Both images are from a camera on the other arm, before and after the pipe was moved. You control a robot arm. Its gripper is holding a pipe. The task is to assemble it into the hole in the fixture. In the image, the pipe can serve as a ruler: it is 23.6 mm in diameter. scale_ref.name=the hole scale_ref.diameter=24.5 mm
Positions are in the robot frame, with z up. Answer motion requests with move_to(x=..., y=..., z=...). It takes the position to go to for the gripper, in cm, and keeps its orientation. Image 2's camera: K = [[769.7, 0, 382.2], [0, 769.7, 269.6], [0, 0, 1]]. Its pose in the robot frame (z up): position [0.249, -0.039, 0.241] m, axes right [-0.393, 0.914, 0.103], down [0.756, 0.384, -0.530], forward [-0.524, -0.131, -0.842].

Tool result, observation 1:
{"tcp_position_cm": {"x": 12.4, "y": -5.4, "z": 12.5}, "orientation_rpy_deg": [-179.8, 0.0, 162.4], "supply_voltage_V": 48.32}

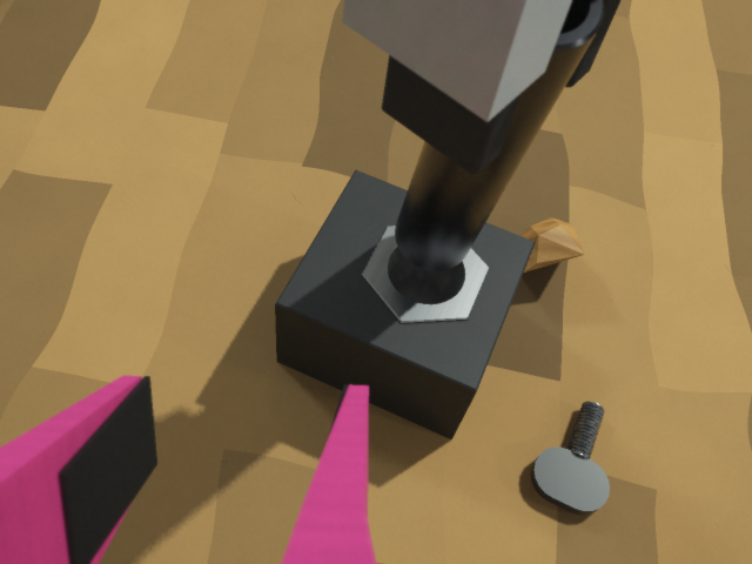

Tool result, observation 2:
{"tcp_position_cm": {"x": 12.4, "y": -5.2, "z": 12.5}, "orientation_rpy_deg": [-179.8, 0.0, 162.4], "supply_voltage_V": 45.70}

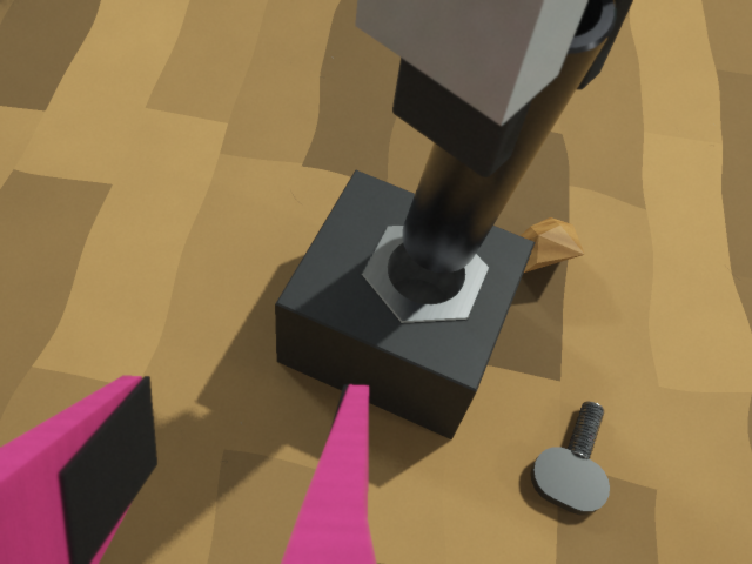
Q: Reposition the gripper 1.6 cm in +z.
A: move_to(x=12.4, y=-5.2, z=14.1)

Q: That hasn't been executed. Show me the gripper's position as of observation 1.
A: {"x": 12.4, "y": -5.4, "z": 12.5}
